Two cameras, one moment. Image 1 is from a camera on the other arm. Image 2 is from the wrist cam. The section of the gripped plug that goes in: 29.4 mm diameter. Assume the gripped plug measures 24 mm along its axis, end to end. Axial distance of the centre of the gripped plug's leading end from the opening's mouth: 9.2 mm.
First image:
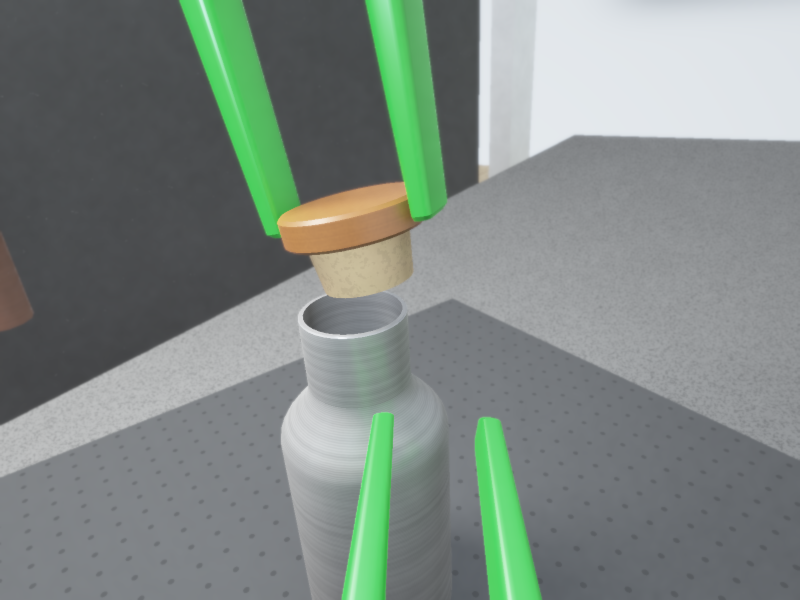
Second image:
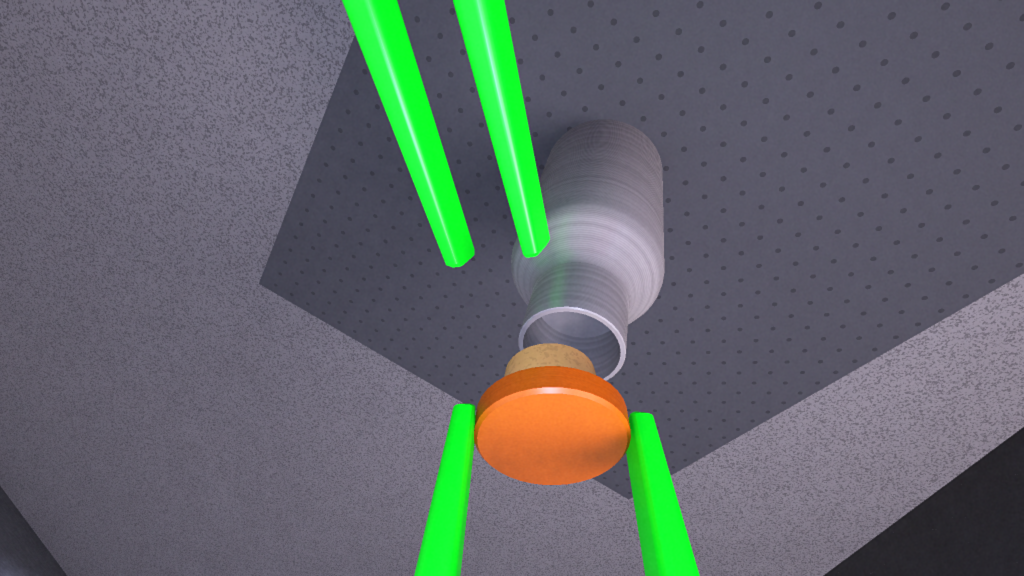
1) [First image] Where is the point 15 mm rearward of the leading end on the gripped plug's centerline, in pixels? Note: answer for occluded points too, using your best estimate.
[356, 230]

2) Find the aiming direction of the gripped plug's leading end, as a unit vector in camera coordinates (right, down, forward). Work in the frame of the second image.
[0.03, -0.62, 0.79]

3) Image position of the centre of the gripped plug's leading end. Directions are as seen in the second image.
[549, 375]

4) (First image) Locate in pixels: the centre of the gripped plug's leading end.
[369, 279]

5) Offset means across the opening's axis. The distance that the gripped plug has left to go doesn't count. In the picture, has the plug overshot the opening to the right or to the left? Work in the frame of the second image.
It has overshot to the left.

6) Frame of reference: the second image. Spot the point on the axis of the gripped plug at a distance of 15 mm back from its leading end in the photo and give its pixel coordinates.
[551, 416]

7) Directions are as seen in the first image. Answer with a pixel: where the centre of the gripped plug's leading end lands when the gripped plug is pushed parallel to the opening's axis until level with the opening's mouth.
[371, 307]

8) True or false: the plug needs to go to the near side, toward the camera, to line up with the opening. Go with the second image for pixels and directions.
True

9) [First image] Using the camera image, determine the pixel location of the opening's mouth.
[352, 310]

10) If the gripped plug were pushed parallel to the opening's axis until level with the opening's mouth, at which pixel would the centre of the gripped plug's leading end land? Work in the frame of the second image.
[554, 354]

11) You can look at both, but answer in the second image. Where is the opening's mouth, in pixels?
[570, 349]

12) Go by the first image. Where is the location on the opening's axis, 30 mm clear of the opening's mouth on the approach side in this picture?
[342, 212]

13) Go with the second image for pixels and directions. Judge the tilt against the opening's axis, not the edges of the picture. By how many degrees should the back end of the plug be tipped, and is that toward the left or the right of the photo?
10°, toward the left.

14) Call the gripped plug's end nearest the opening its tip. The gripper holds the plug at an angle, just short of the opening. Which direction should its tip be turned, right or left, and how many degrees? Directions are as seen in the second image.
Right, 10 degrees

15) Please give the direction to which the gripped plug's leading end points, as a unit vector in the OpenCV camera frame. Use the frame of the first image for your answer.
[0.22, 0.91, 0.35]

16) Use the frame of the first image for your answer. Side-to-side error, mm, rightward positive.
5.7 mm

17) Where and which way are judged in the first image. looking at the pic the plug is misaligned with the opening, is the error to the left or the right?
to the right
